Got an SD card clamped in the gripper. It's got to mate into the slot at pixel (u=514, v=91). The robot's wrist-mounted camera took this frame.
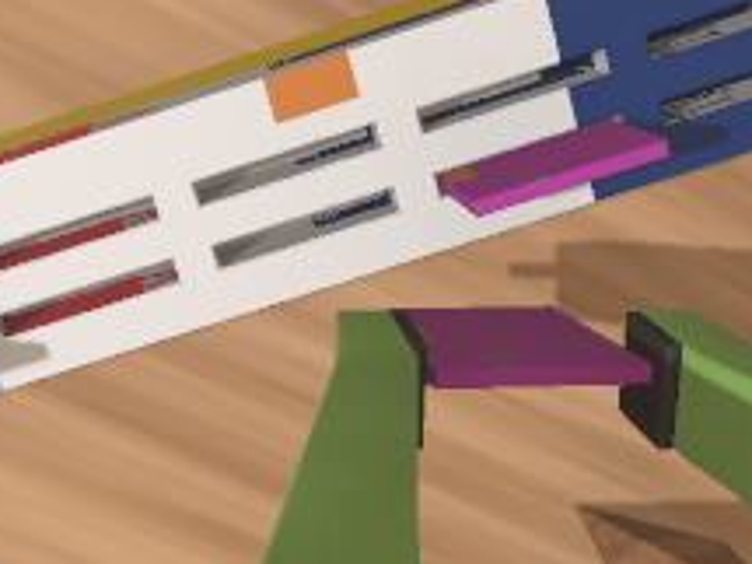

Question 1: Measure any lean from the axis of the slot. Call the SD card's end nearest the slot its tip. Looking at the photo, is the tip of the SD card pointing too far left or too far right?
It's pointing too far left.

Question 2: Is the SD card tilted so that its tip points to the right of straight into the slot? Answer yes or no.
no

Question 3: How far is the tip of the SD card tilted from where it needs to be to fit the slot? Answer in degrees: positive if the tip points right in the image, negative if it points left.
-5°

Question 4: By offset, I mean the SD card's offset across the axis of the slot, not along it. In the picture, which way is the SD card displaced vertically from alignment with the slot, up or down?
Down

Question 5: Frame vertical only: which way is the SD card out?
Toward the bottom

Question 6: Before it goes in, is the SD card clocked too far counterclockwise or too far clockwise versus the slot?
clockwise

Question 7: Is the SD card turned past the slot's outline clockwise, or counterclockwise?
clockwise

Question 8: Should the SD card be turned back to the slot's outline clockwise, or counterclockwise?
counterclockwise

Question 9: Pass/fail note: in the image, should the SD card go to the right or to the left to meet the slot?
To the right

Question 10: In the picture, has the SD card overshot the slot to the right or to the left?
It has overshot to the left.
